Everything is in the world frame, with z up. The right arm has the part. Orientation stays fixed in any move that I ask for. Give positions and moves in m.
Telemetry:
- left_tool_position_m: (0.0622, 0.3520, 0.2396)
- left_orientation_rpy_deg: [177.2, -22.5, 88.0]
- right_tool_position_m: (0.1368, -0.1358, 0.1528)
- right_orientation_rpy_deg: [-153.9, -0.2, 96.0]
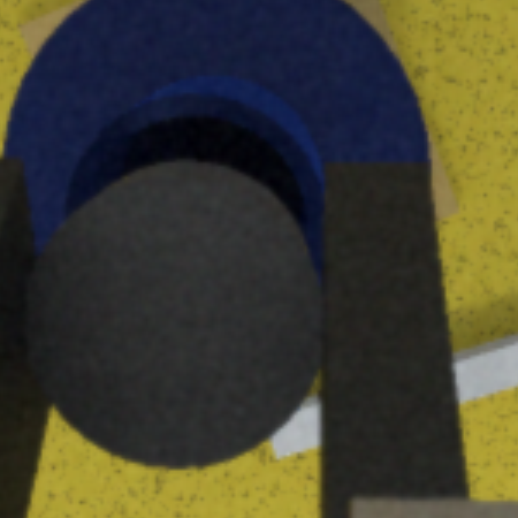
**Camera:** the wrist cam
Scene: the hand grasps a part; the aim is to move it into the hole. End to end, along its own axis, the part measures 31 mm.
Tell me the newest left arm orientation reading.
[177.2, -22.5, 88.0]

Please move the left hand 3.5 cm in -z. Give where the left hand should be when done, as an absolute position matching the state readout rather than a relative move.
(0.0622, 0.3520, 0.2046)
